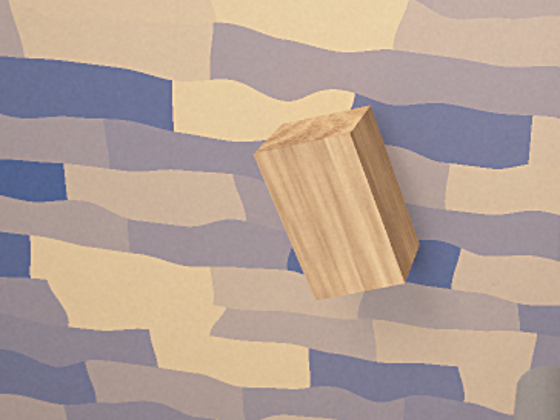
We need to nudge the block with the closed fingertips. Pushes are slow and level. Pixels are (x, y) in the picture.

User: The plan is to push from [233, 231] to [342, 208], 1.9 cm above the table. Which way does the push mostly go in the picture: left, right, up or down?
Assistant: right

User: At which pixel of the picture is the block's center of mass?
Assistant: [343, 202]

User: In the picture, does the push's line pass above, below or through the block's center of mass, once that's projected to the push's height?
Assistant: Through it

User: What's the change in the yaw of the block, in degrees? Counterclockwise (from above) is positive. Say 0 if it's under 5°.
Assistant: 0
